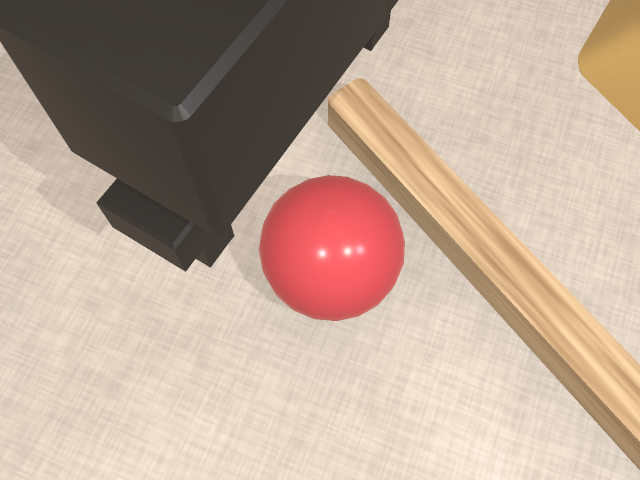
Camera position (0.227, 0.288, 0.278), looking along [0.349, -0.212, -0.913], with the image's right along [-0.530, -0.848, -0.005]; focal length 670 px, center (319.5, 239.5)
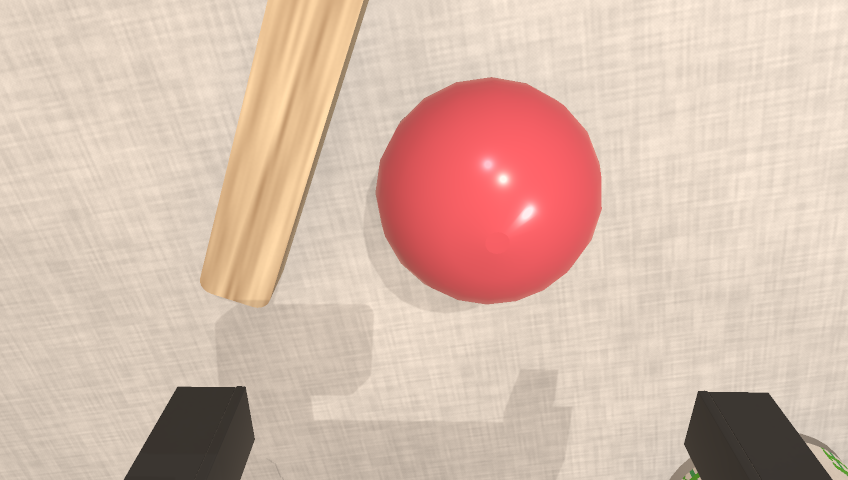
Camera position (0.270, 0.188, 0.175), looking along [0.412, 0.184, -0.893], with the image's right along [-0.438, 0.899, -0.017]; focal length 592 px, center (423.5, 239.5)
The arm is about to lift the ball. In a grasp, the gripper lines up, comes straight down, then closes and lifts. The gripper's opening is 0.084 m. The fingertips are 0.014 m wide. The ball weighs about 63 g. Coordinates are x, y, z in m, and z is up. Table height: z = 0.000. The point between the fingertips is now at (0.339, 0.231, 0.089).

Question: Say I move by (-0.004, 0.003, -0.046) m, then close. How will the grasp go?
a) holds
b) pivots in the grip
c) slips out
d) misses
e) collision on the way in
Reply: c

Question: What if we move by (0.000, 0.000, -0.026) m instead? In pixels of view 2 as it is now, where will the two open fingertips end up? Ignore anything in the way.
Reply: (282, 332) and (645, 335)

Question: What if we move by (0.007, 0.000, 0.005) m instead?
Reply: (231, 458) and (675, 463)

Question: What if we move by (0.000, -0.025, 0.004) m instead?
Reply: (109, 380) and (582, 385)

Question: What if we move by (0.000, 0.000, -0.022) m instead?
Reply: (278, 342) and (651, 345)
